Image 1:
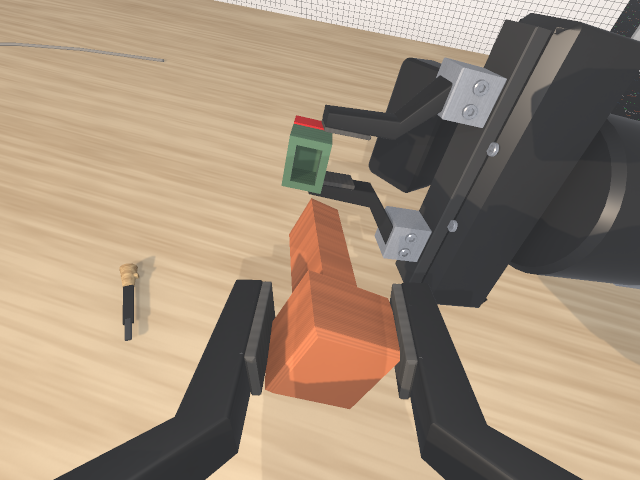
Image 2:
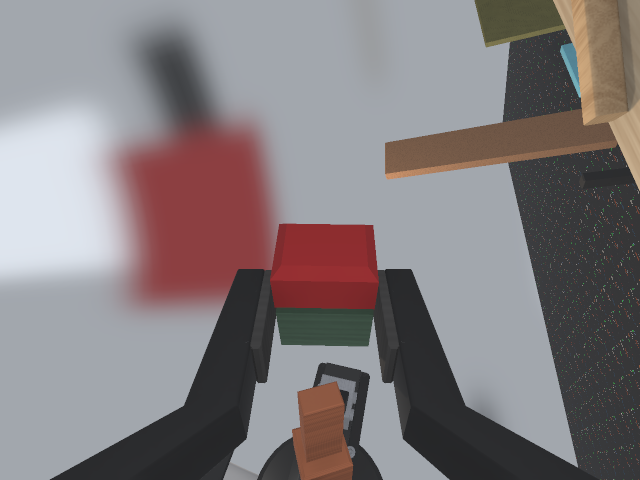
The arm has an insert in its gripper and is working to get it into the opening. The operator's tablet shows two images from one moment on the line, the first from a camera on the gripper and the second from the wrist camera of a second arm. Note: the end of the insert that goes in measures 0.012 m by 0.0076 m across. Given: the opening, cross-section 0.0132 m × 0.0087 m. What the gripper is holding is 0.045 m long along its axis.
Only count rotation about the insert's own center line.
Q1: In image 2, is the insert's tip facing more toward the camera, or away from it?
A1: toward
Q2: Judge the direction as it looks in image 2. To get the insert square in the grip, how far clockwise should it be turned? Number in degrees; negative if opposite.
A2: 30.0
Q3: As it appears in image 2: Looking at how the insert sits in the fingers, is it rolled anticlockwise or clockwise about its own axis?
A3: anticlockwise
